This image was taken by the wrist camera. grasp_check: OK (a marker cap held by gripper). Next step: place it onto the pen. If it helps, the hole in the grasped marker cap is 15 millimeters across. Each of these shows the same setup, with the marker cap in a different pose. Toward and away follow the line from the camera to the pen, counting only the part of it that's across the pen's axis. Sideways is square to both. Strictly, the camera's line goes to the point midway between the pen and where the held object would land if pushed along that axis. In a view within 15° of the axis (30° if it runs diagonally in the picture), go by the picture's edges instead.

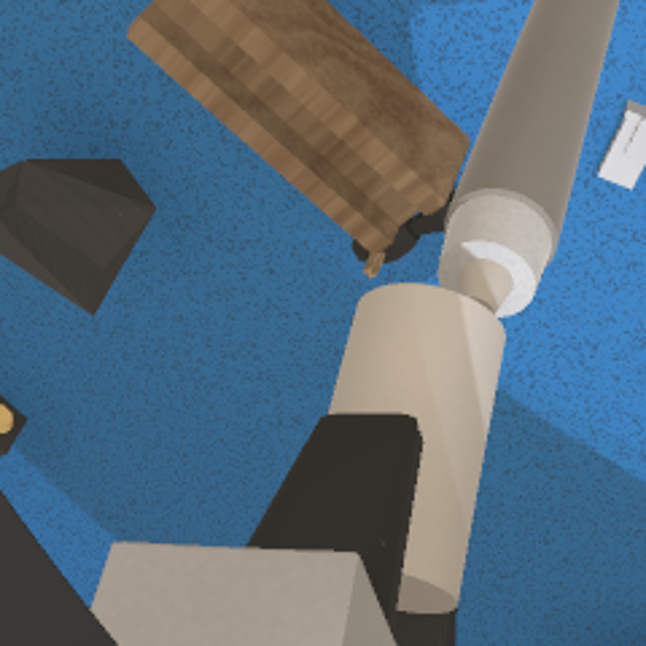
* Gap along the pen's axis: 2.6 mm

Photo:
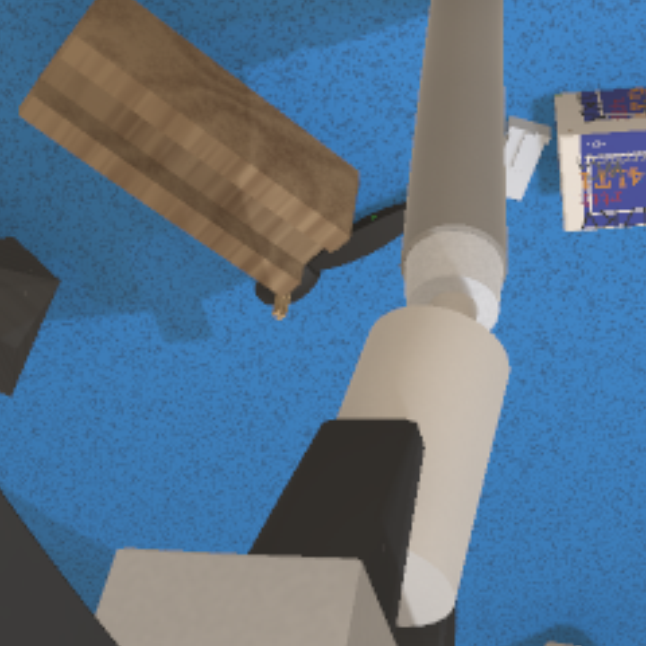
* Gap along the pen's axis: 5.4 mm

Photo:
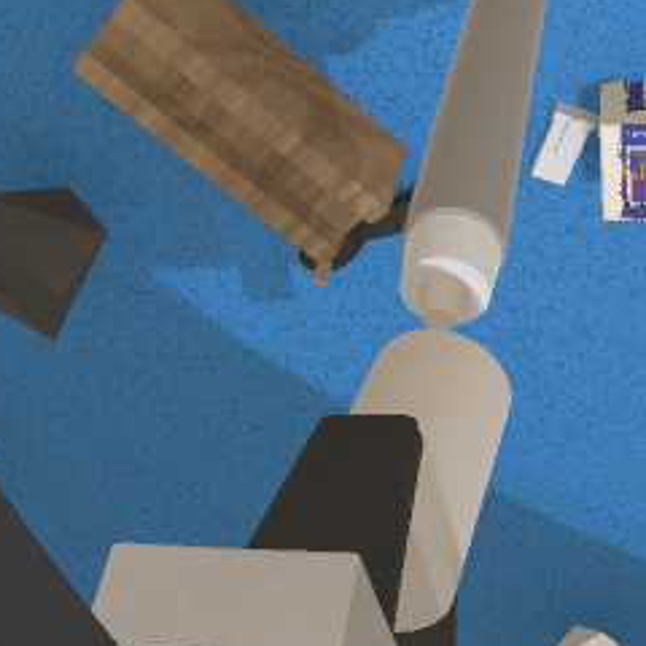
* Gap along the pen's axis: 9.0 mm

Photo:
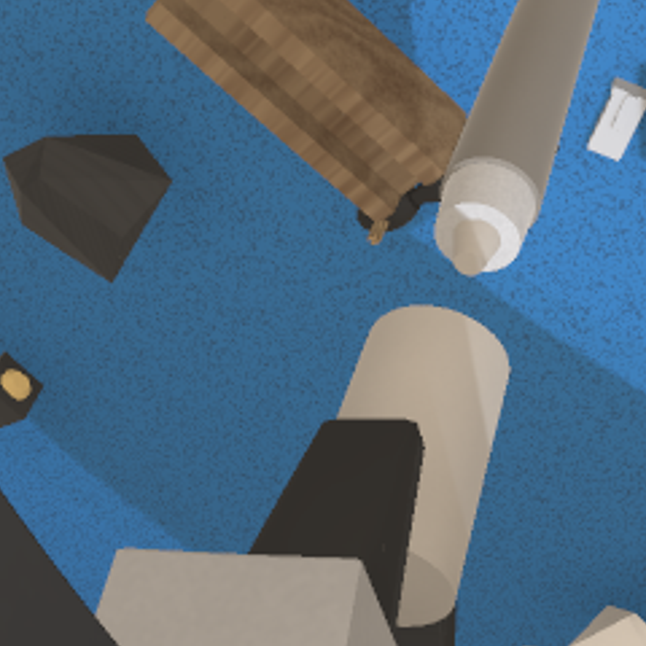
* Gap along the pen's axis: 18.0 mm
